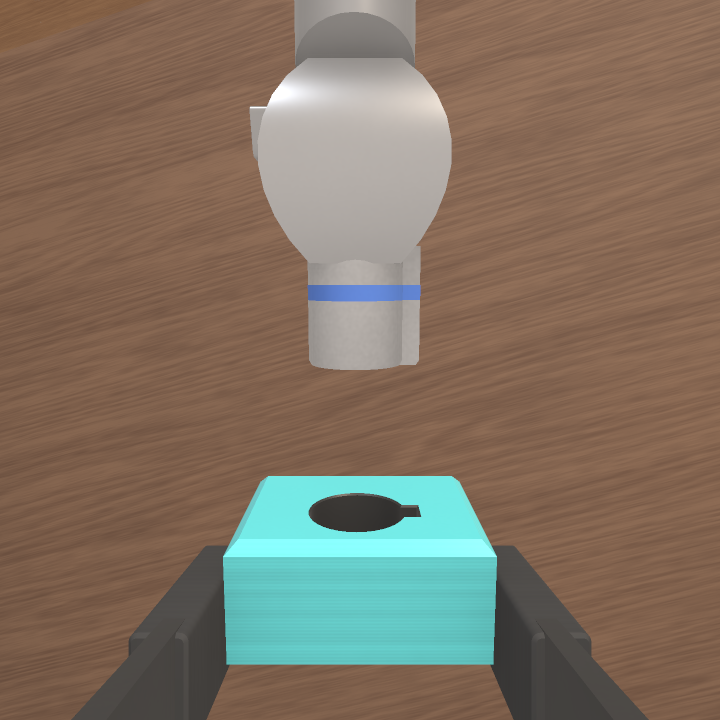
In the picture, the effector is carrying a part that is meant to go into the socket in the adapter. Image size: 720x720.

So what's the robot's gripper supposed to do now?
It's lined up and straight, so guide it straight in.

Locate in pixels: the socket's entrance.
[356, 510]

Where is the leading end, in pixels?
[355, 363]

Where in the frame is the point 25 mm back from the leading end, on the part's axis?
[355, 217]

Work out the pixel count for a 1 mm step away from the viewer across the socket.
2.2

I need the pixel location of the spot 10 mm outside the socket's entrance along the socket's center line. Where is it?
[356, 458]

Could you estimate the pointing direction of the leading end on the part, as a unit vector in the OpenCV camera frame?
[0.00, 0.99, 0.14]

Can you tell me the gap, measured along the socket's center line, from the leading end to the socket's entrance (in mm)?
27.3 mm

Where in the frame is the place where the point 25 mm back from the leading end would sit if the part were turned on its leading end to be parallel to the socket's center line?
[355, 217]

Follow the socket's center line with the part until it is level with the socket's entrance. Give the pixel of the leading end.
[356, 510]
